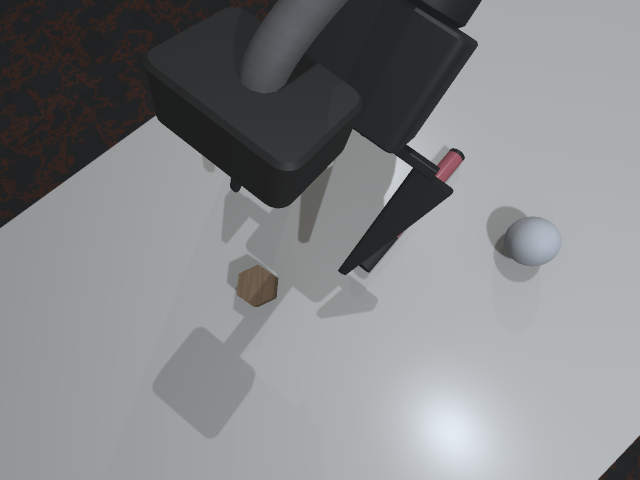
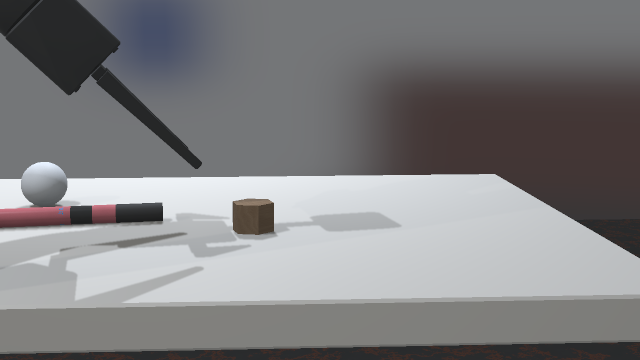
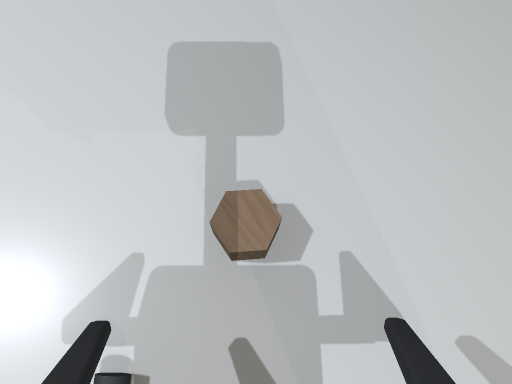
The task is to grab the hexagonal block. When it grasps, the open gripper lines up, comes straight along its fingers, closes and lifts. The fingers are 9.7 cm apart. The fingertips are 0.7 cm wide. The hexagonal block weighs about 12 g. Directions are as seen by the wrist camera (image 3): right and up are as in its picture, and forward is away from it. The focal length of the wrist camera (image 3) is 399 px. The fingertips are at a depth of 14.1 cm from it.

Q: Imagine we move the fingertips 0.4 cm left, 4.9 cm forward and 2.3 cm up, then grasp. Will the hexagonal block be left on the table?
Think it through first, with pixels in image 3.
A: Open fingertips: (139, 243) and (343, 242)
Their height above the table: 2.4 cm
Way in: clear.
The fingers overlap it by 0.3 cm from their tips.
They meet a corner or a slope.
That's too steep for friction to hold.
Answer: Yes.

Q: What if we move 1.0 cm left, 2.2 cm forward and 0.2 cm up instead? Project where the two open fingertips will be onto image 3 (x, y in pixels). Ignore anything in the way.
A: (105, 302) and (341, 300)

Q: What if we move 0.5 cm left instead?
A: (96, 326) and (370, 323)

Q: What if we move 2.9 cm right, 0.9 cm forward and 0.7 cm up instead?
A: (195, 298) and (452, 296)
